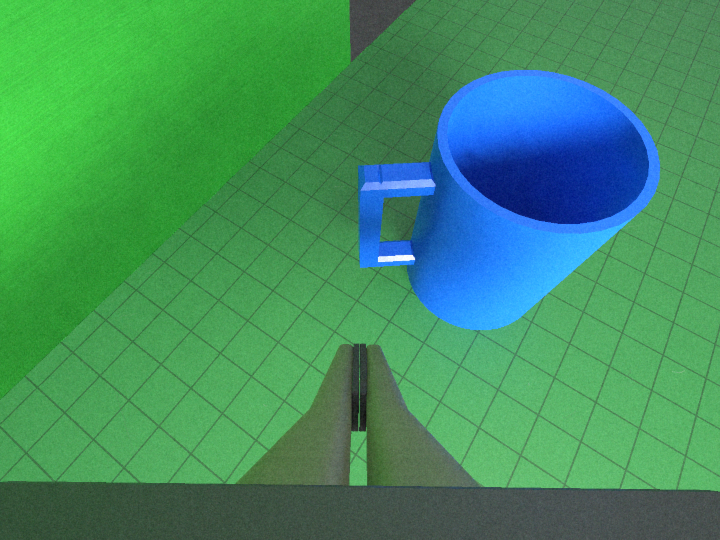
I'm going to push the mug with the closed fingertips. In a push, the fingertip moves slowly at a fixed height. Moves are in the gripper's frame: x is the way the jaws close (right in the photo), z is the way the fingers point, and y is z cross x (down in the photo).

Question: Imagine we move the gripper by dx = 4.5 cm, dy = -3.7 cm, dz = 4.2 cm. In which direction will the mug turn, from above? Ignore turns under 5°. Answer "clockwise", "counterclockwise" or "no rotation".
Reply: no rotation

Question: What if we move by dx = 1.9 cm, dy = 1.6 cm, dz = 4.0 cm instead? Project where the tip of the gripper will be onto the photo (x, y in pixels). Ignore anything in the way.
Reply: [402, 337]

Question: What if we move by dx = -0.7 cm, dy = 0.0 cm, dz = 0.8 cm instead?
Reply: [339, 347]

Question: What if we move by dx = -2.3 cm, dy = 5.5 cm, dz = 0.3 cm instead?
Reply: [300, 471]

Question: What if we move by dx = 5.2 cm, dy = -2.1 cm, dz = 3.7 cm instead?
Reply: [489, 264]
